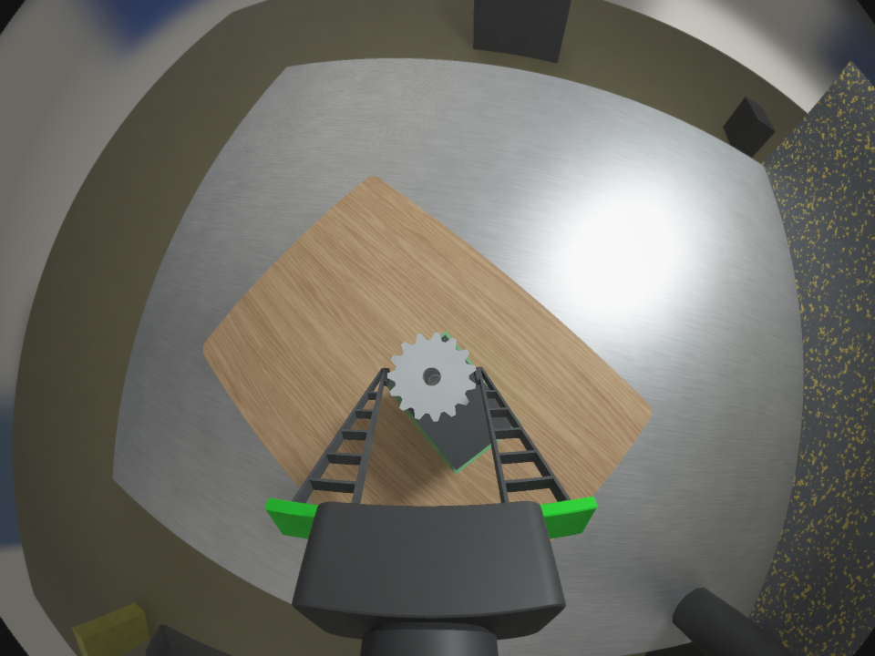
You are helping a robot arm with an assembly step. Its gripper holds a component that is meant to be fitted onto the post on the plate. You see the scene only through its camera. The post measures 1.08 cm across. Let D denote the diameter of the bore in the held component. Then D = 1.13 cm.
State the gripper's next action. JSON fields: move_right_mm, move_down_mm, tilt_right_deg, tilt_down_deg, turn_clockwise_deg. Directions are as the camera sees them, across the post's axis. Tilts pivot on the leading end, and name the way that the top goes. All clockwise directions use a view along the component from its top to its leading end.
{"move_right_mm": 1.5, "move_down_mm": 1.6, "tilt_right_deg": -3, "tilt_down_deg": -4, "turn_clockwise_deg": 0}
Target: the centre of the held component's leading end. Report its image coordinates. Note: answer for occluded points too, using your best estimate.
[432, 377]
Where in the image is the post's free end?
[435, 381]
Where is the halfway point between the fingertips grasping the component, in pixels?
[431, 370]
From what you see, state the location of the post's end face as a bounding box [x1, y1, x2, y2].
[429, 375, 441, 387]
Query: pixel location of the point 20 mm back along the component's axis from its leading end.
[431, 376]
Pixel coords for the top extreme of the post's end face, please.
[435, 375]
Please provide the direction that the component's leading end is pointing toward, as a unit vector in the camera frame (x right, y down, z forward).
[-0.01, 0.19, 0.98]
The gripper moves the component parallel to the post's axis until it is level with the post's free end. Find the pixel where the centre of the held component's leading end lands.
[433, 379]
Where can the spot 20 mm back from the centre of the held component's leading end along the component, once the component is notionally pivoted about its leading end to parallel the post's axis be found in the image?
[430, 374]
